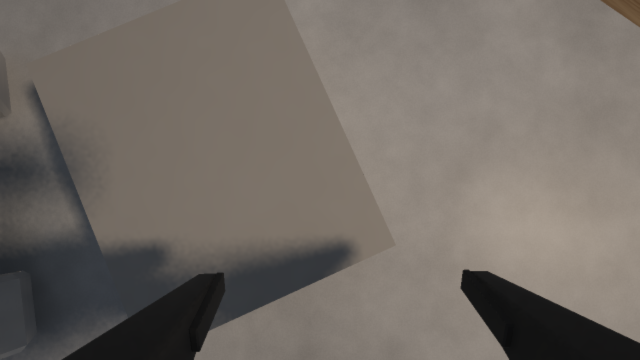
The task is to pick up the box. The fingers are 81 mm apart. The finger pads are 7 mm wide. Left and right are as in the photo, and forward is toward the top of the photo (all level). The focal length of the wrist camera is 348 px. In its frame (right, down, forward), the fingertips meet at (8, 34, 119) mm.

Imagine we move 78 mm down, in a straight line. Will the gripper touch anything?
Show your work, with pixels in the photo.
Path of the gripper's tip: (343, 280) to (331, 250)
Height above the table: 108 mm to 30 mm
After 53 mm, a finger hits the box at (251, 263).
Answer: Yes

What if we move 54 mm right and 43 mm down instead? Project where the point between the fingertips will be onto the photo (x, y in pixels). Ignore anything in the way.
(451, 259)

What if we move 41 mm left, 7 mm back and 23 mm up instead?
(202, 324)

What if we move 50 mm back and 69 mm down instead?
(333, 348)

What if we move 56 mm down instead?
(334, 255)

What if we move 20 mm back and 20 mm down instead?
(339, 319)

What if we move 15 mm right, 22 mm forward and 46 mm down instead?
(366, 212)

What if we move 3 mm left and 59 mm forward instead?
(334, 111)
